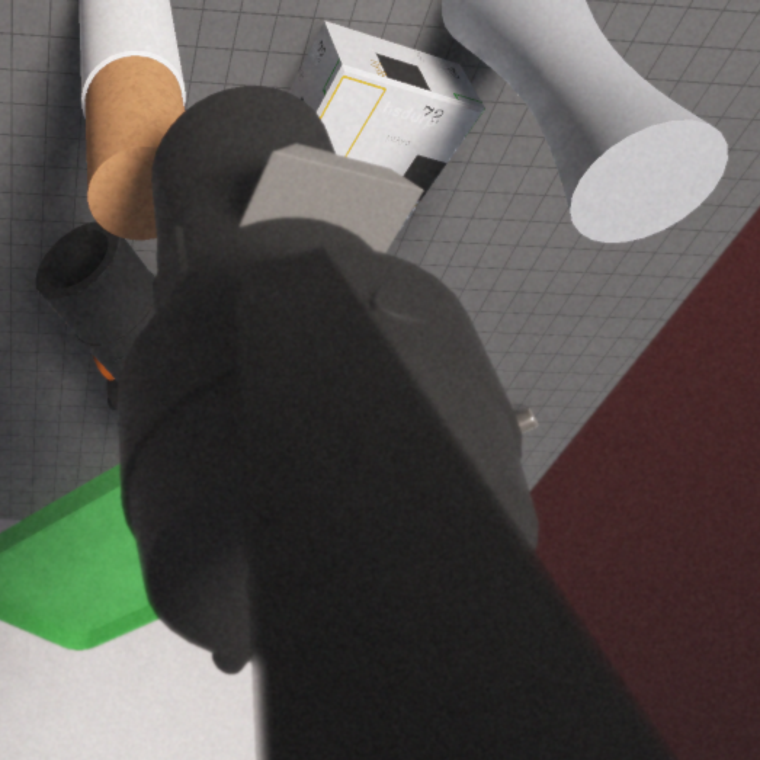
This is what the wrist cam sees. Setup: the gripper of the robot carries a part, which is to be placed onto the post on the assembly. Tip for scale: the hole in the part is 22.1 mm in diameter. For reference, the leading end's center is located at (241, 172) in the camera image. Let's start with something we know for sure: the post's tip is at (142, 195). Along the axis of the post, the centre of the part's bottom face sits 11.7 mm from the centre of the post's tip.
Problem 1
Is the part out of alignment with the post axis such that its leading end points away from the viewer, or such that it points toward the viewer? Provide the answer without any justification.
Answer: Away
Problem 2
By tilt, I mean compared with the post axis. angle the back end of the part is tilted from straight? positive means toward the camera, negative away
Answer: +4.0°
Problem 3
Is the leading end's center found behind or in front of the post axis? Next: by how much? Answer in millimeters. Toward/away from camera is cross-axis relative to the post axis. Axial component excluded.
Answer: 9 mm in front
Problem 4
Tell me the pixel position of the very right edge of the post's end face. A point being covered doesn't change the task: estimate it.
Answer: (197, 185)
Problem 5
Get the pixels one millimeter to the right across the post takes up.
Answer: 5.4
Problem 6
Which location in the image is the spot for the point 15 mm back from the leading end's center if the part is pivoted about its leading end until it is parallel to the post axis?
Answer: (253, 229)
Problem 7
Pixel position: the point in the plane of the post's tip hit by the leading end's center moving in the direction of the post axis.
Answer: (232, 134)
